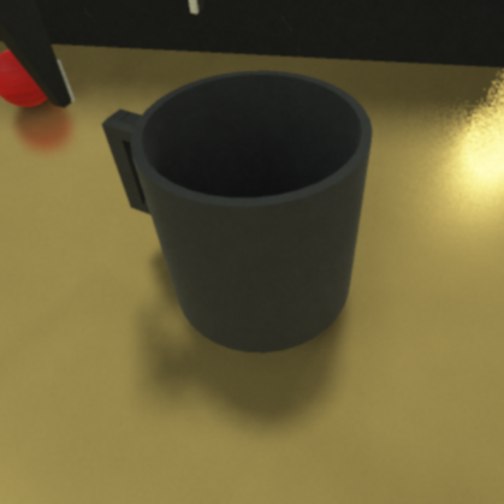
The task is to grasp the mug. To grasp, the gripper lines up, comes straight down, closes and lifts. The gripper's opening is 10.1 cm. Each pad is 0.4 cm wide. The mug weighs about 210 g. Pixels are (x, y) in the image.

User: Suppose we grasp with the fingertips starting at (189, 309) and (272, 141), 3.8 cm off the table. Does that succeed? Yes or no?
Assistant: Yes
